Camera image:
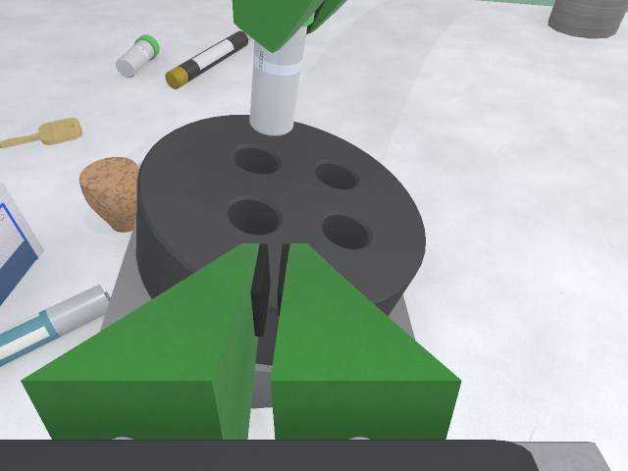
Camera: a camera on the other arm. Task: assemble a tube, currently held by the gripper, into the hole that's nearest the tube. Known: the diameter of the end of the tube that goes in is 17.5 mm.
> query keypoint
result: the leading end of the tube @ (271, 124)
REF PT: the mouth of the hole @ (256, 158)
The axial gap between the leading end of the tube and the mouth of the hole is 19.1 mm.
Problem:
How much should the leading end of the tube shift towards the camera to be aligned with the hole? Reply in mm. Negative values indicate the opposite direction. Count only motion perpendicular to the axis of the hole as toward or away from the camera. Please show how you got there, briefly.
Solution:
Tip at (271, 124), hole at (256, 158)
Gap along the axis ≈ 19.1 mm
Pushed straight in, it lands at (262, 163)
Its miss has a component of 3.3 px towards the camera
Scale that way ≈ 1.3 px/mm
Offset = 3.3 / 1.3 = 2.5 mm
So: -2.5
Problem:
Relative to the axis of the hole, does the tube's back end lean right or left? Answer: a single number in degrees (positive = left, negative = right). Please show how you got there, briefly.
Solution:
Tip at (271, 124)
30 mm back along its center line: (278, 51)
If it were straight, that would be at (289, 52)
The difference has a component of 10.1 px left
At about 2.84 px/mm, that's 10.1 / 2.84 = 3.6 mm
Its back end leans asin(3.6 / 30) = 7° that way, so its tip points right
So: 7
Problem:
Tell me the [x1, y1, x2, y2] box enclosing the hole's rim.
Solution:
[234, 145, 278, 172]
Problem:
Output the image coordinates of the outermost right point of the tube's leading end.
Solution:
(290, 128)
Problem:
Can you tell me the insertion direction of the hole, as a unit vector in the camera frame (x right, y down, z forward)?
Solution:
[-0.28, 0.70, 0.66]
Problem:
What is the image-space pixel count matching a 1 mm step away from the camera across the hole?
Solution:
1.3
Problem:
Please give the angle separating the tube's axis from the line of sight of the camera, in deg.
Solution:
58
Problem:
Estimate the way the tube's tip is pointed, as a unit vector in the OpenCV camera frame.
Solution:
[-0.16, 0.69, 0.71]
